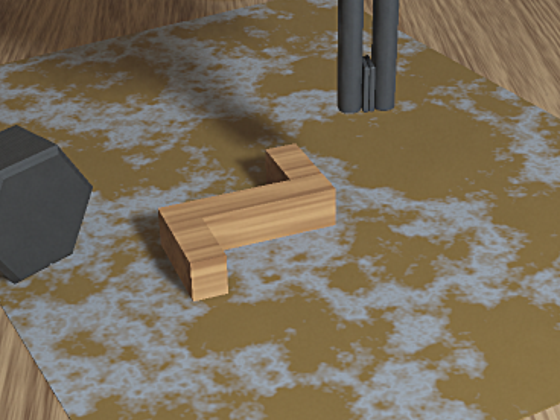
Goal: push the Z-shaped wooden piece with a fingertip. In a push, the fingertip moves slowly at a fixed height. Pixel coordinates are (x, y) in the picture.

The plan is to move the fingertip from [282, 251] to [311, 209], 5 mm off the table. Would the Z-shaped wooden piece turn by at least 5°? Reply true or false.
true
